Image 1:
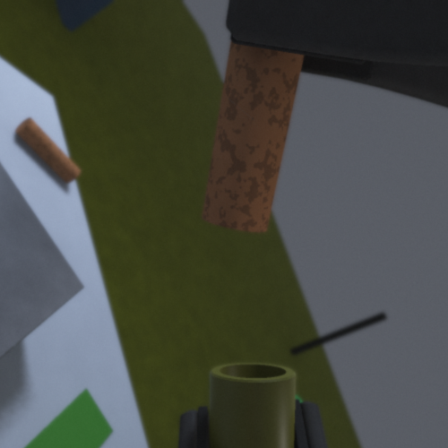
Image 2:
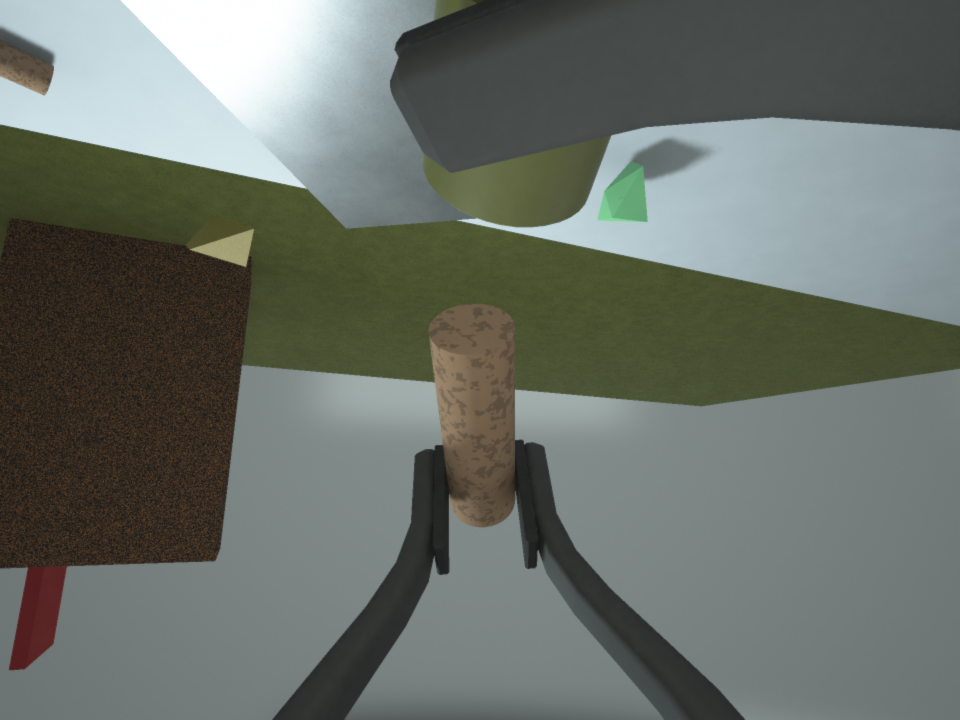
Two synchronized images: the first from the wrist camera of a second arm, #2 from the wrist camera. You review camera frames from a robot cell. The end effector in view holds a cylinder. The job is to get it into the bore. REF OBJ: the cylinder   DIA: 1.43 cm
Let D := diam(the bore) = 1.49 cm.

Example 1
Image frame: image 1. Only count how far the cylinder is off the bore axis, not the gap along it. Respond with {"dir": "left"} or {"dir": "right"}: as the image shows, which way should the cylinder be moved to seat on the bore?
{"dir": "right"}
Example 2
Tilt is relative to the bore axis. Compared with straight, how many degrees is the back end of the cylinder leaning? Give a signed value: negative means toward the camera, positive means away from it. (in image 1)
-14°
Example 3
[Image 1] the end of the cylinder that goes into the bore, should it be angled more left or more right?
right
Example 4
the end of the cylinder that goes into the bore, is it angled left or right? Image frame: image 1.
left
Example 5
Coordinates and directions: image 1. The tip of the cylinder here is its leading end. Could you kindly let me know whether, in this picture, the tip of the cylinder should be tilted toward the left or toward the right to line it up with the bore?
The tip should be tilted toward the right.
